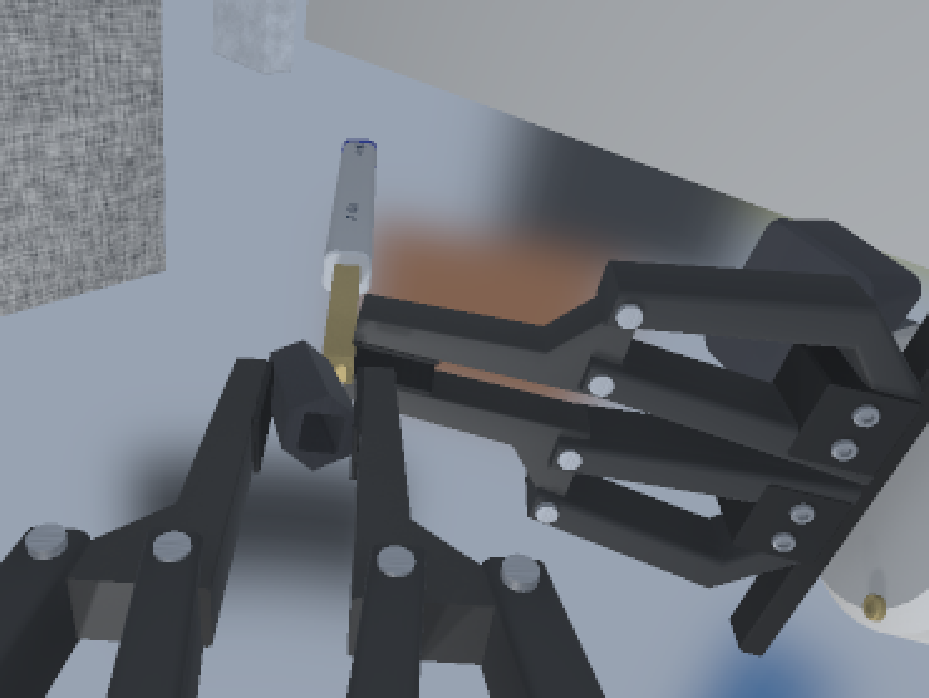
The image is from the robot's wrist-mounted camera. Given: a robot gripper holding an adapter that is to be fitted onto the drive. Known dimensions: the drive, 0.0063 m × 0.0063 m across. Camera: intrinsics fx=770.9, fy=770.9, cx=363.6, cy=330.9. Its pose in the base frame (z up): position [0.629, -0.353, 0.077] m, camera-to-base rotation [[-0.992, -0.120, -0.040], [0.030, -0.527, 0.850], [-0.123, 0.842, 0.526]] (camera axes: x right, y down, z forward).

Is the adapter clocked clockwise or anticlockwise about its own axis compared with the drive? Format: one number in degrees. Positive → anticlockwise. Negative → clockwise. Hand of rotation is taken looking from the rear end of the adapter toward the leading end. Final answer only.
-11
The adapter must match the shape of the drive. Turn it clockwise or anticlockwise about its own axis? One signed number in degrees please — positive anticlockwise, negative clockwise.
11
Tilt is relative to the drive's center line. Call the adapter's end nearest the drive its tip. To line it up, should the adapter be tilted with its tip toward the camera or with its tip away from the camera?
Tilt it 13° with its tip toward the camera.
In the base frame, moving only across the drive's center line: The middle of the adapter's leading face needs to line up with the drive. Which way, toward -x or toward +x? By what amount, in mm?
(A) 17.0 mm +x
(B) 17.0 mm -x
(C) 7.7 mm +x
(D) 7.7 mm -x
D
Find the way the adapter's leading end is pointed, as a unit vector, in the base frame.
[0.23, 0.94, 0.24]
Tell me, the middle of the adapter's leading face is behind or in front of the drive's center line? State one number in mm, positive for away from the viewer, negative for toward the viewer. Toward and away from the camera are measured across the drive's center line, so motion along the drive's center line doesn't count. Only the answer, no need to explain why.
-0.4
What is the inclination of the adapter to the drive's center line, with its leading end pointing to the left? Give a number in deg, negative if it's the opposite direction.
13
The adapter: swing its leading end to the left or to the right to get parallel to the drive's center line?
Right
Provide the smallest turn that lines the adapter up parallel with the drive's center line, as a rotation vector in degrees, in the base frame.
[-13, 0, 13]
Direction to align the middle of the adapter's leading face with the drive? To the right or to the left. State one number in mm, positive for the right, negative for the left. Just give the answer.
7.7
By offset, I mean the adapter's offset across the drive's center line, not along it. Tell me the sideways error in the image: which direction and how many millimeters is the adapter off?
Left, 7.7 mm
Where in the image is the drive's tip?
[336, 373]
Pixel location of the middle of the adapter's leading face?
[296, 372]
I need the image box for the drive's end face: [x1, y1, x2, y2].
[323, 361, 351, 385]
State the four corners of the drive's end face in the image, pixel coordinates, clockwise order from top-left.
[324, 361], [351, 363], [349, 385], [323, 383]
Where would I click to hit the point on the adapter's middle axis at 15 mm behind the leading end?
[309, 404]
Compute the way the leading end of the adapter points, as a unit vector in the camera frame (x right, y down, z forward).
[-0.23, -0.32, 0.92]
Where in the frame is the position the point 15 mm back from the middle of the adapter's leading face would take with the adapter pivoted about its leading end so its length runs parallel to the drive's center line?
[287, 419]
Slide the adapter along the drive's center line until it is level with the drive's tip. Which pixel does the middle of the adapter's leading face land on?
[297, 366]
